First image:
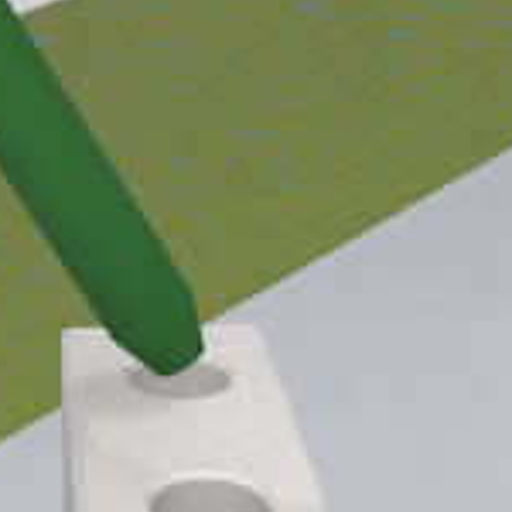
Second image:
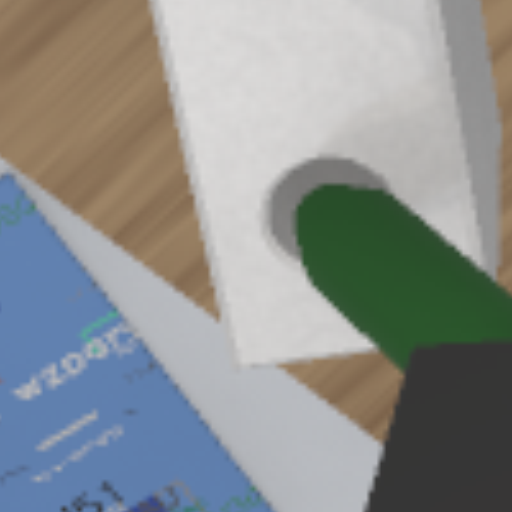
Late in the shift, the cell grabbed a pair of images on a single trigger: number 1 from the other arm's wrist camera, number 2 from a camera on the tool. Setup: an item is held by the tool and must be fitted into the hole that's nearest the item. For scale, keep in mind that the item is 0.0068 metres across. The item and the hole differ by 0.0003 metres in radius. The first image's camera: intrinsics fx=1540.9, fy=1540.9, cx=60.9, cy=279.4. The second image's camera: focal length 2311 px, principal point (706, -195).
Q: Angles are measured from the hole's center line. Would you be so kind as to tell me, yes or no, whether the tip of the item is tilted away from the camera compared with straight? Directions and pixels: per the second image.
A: Yes
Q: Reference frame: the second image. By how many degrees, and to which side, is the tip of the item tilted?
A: 31° to the left
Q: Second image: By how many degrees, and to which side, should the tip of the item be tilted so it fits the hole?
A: 31° to the right
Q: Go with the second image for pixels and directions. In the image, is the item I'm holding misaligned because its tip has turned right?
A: No
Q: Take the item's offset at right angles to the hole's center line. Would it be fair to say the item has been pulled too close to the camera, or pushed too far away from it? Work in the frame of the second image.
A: pulled
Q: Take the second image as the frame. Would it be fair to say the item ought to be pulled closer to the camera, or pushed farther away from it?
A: pushed
